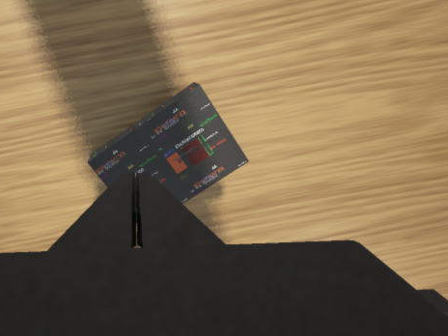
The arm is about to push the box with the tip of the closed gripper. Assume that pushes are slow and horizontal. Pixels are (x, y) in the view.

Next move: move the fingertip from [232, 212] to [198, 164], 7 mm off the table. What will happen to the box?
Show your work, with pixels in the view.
In the view, it goes mostly up.
The center of mass is at [167, 157].
The push's line passes right of the center of mass.
Pushing up, right of the center of mass, turns it counterclockwise.
Answer: It slides, and turns counterclockwise by about 15° (seen from above).
